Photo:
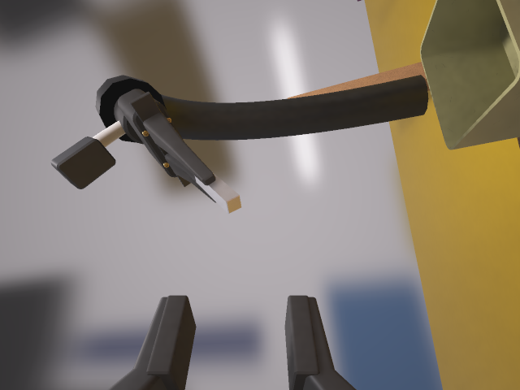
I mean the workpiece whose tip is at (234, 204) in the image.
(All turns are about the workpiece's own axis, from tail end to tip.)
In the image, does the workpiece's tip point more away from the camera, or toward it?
Toward

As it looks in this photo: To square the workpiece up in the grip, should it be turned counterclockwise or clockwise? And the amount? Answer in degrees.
Counterclockwise, 14°
